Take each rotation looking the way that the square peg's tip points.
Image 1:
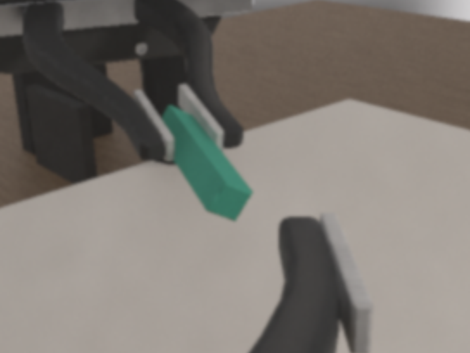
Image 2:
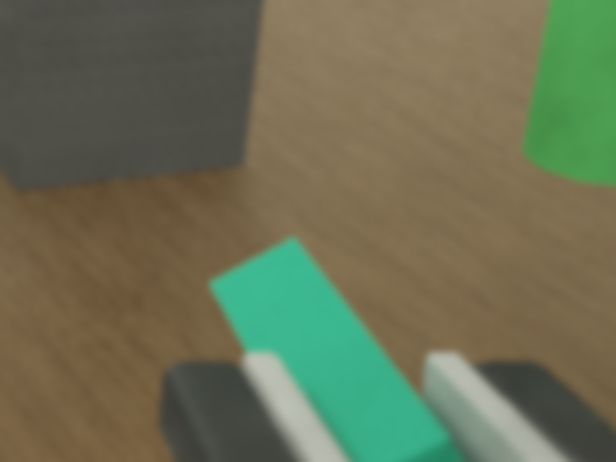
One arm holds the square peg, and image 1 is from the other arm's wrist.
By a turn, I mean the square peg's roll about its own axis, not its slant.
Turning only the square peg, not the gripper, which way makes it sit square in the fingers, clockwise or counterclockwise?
Clockwise
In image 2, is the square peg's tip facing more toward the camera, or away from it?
Away
